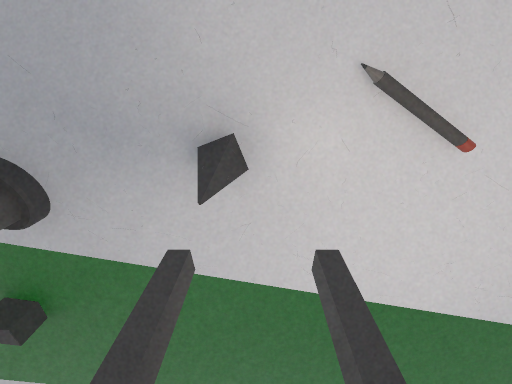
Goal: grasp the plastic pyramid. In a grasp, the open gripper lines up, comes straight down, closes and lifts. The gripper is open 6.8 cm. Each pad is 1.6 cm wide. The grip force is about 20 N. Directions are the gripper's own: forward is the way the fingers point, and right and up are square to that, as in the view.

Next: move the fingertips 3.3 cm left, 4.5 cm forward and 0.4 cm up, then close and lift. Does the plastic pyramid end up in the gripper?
No.

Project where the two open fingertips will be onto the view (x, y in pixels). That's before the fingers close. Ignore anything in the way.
(169, 208) and (256, 208)

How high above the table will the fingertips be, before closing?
6.6 cm
